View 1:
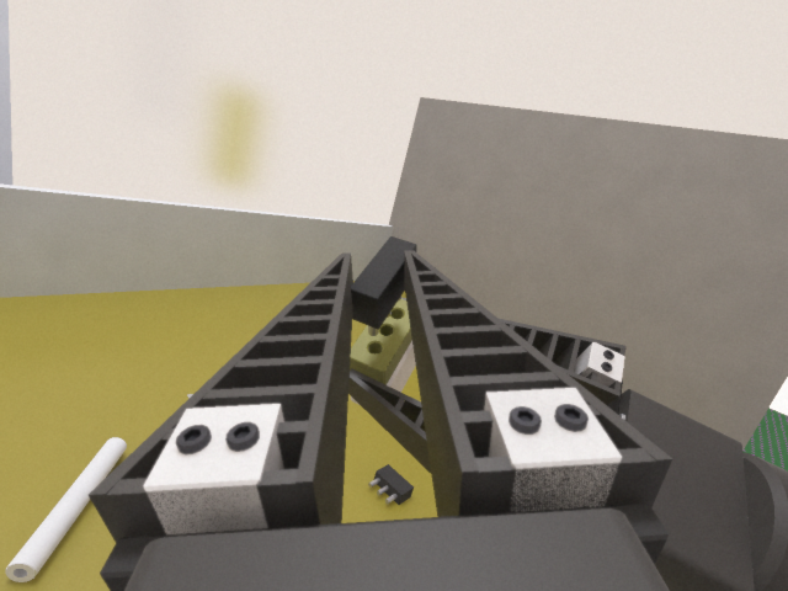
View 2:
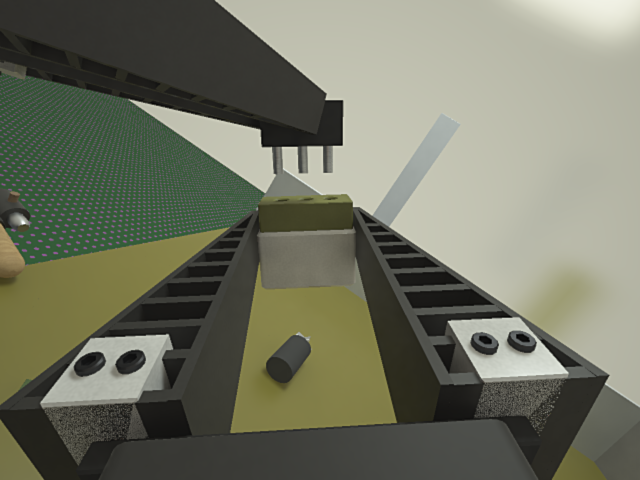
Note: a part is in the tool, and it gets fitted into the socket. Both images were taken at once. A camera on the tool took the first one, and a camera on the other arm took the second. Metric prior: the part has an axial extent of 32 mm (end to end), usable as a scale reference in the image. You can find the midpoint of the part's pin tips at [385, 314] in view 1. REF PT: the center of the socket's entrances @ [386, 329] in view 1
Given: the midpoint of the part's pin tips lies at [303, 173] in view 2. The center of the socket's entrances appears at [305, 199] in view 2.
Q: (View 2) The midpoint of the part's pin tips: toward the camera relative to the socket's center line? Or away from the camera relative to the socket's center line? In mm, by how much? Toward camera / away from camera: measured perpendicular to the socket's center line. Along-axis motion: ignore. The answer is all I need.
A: 0.0 mm

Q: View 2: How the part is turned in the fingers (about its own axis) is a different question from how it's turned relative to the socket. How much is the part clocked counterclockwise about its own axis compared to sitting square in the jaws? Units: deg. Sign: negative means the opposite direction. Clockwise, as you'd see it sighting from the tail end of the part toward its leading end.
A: -29.8

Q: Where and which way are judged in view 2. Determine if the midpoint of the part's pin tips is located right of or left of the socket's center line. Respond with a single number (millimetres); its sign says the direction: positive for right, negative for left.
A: -0.6
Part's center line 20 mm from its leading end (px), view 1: [385, 284]
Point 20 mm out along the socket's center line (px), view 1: [385, 303]
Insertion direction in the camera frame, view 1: [0.00, 0.68, 0.74]
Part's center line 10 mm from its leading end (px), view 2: [302, 151]
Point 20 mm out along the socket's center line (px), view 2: [303, 157]
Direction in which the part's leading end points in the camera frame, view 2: [0.02, 0.95, 0.31]
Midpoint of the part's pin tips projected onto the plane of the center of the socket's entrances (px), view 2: [304, 199]
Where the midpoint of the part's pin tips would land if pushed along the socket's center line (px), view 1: [386, 330]
